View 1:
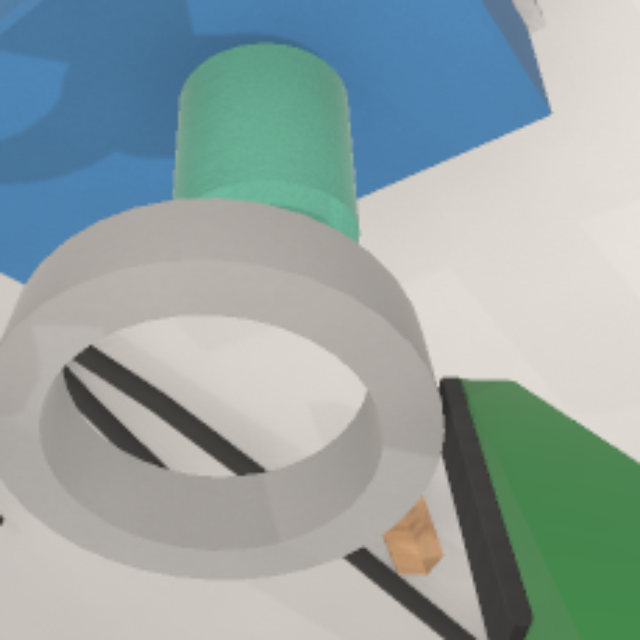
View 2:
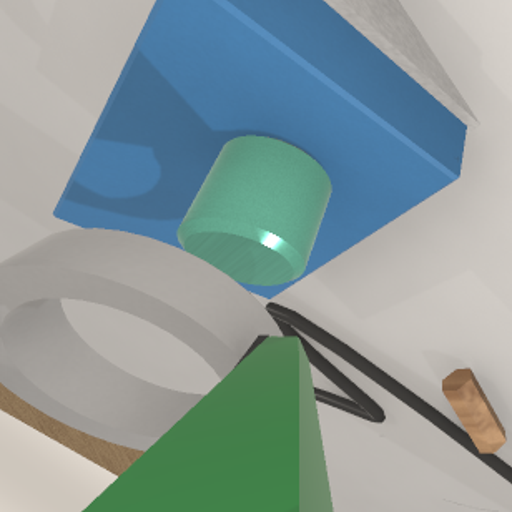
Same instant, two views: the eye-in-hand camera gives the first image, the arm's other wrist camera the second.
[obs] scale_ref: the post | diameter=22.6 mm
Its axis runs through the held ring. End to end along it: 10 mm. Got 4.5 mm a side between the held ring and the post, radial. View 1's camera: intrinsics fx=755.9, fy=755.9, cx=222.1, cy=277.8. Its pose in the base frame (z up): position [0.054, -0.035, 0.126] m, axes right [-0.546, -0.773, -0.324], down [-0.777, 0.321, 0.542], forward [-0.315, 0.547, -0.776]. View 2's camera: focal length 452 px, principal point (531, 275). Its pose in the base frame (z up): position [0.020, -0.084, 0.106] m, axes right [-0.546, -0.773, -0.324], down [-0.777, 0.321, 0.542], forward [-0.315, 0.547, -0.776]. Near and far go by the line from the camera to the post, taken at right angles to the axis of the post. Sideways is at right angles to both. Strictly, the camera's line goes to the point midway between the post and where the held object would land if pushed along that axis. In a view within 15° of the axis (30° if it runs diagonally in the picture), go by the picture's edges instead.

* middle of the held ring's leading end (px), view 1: (215, 376)
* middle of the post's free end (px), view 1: (264, 253)
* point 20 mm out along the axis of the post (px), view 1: (265, 412)
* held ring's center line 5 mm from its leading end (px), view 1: (212, 411)
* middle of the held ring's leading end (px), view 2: (165, 334)
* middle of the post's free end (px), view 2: (241, 261)
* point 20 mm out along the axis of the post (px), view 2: (199, 356)
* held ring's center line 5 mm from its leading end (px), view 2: (143, 355)
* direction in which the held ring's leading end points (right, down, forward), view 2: [0.04, -0.59, 0.81]
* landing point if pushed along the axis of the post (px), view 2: (205, 252)
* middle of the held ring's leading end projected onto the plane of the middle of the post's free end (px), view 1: (219, 238)
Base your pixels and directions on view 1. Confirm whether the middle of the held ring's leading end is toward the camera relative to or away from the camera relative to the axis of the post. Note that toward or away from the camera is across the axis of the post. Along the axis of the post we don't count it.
toward
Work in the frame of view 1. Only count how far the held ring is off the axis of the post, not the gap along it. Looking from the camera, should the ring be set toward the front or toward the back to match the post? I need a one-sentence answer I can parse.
It should be set toward the back.
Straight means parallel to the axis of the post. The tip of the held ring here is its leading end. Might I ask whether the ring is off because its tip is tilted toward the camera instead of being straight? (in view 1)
No
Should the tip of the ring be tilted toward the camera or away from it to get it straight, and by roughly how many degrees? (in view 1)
Toward the camera, 22°
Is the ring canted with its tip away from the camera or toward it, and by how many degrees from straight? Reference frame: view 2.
Tip away from the camera, 16°
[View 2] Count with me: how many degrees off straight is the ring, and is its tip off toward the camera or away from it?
16 degrees, away from the camera.
